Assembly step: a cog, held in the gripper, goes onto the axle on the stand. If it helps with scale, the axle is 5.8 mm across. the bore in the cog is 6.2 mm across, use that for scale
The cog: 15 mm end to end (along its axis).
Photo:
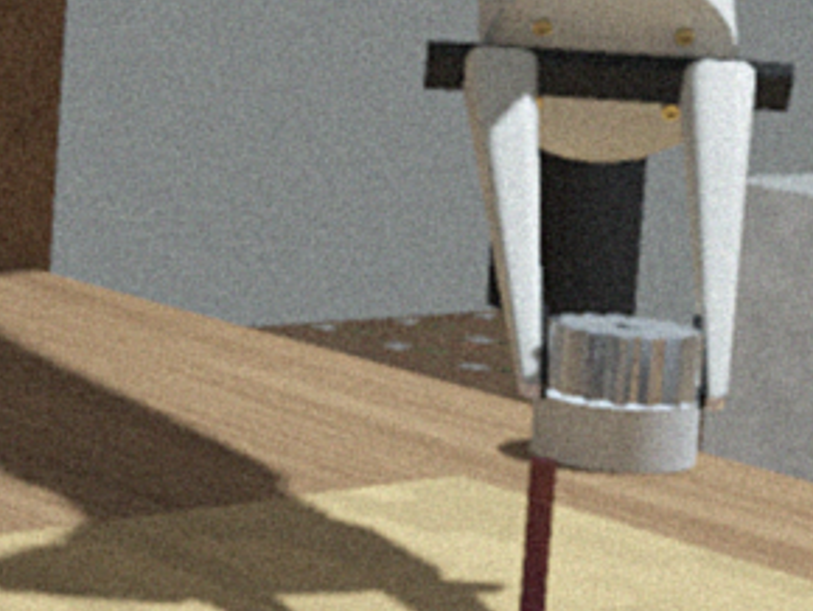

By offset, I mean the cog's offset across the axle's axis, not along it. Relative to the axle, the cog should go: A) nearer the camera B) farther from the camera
A
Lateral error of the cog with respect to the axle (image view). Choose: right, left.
Right
